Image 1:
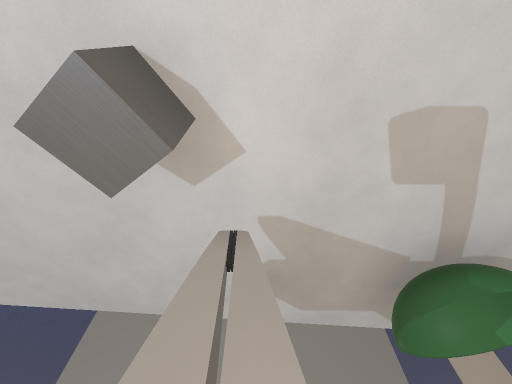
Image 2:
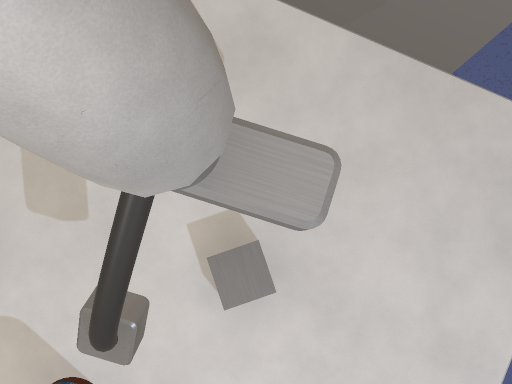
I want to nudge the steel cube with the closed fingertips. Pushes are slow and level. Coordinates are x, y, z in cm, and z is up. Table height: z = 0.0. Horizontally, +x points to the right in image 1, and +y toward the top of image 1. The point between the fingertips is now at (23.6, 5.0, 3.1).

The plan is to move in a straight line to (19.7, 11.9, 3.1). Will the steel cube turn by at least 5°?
Yes
